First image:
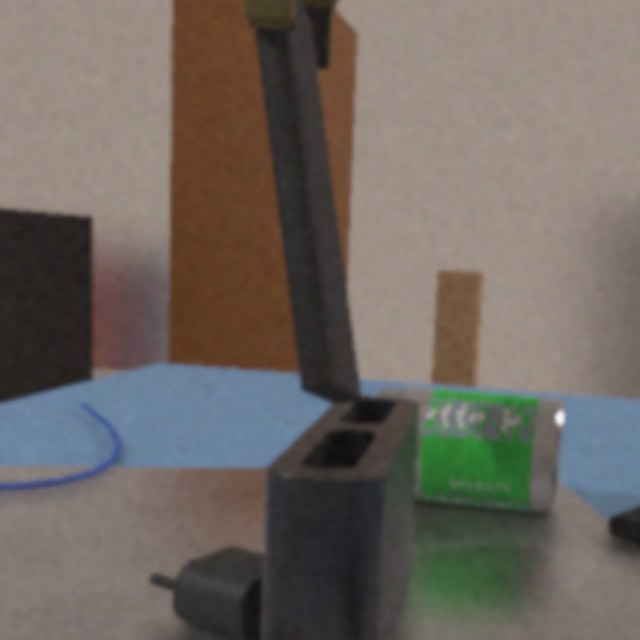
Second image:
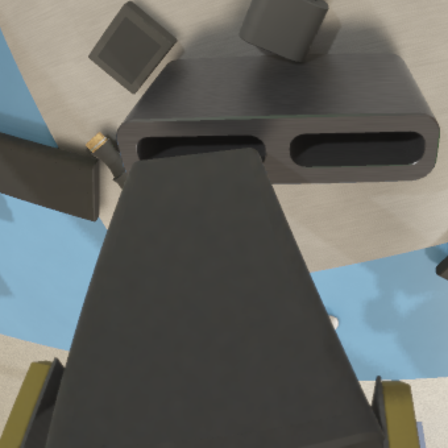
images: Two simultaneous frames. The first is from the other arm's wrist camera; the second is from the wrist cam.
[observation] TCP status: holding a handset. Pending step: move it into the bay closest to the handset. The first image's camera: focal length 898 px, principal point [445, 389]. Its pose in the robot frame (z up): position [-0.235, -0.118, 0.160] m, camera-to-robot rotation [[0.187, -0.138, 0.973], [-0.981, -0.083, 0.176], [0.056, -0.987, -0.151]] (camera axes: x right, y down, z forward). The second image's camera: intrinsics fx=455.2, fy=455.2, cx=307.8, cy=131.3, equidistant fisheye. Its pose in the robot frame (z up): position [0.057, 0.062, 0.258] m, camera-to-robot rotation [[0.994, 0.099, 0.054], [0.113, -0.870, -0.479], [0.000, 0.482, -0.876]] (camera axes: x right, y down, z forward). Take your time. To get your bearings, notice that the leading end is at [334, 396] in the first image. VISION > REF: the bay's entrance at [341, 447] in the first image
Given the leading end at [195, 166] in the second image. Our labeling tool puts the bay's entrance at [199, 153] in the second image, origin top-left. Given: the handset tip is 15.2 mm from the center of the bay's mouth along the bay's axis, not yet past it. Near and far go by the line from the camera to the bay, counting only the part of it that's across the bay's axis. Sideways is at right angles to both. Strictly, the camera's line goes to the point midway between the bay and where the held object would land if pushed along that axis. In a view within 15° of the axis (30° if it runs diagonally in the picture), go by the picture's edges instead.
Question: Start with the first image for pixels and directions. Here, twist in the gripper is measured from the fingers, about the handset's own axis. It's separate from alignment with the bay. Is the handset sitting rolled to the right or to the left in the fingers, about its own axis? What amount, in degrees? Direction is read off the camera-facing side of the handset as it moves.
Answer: 1 degree right

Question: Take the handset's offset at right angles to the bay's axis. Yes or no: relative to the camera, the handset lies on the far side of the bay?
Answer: Yes

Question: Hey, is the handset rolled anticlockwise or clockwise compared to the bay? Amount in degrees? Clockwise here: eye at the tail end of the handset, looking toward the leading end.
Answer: 0 degrees

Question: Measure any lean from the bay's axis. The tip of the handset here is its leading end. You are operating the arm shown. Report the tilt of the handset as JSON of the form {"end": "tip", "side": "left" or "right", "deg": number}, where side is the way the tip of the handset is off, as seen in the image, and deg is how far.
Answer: {"end": "tip", "side": "right", "deg": 10}

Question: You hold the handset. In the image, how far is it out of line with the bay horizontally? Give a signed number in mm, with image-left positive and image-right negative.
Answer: +3 mm

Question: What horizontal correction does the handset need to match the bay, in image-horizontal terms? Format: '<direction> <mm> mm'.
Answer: right 3 mm

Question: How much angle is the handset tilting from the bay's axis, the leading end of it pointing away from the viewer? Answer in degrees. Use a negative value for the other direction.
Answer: -16

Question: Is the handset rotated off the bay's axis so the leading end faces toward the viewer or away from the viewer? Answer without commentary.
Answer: toward

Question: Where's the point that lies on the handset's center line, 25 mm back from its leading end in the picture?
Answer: [323, 316]

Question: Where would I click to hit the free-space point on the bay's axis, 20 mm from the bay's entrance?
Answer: [343, 382]

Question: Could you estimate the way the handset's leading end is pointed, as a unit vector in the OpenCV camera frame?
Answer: [0.14, 0.98, -0.10]

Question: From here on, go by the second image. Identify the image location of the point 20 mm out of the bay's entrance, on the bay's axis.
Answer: [188, 180]

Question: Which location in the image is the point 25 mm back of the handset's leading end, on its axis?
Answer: [194, 192]

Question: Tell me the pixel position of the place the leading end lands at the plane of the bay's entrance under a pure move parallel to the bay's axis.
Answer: [202, 146]

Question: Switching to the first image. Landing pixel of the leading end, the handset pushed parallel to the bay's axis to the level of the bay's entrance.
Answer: [332, 445]
